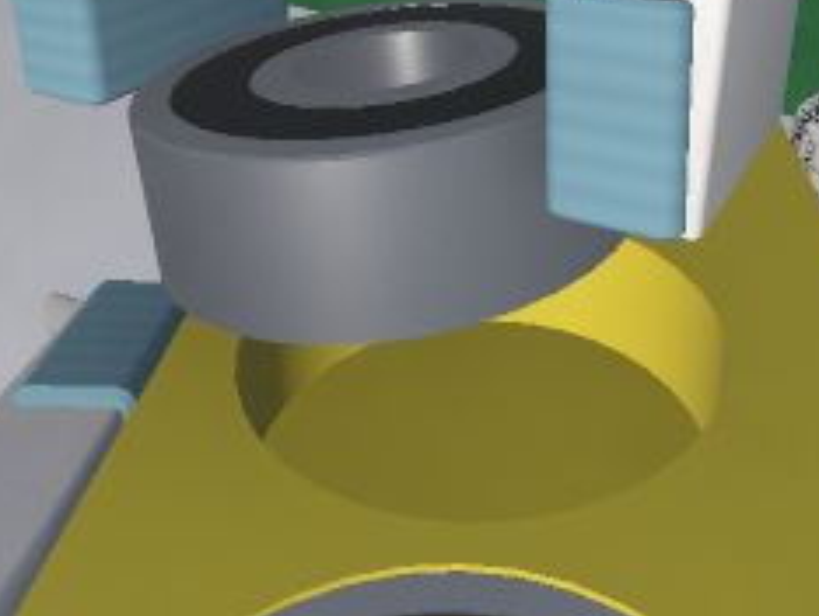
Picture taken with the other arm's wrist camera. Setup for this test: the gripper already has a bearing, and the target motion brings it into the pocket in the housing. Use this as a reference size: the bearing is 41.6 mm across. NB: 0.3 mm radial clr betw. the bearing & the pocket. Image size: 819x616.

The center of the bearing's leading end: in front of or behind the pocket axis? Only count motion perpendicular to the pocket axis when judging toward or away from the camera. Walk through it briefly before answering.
Leading end at [405, 207], pocket at [484, 331]
Gap along the axis ≈ 9.9 mm
Pushed straight in, it lands at [408, 303]
Its miss has a component of 30.7 px away from the viewer
Scale that way ≈ 6.72 px/mm
Offset = 30.7 / 6.72 = 4.6 mm
Answer: Behind

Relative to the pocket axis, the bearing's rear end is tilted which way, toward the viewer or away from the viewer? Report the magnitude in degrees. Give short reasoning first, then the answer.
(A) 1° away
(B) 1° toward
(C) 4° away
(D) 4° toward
Leading end at [405, 207]
10 mm back along its center line: [391, 101]
If it were straight, that would be at [403, 104]
The difference has a component of 3.2 px away from the viewer
At about 4.7 px/mm, that's 3.2 / 4.7 = 0.7 mm
Its rear end leans asin(0.7 / 10) = 4° that way, so its leading end points toward the viewer
Answer: C

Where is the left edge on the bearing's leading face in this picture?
[167, 237]

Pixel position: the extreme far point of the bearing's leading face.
[413, 123]

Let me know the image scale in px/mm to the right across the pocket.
11.4

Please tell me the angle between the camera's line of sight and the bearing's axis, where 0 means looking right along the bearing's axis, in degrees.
65°

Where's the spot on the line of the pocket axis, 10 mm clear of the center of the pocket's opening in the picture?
[484, 231]

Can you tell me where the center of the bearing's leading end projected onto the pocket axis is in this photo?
[484, 232]
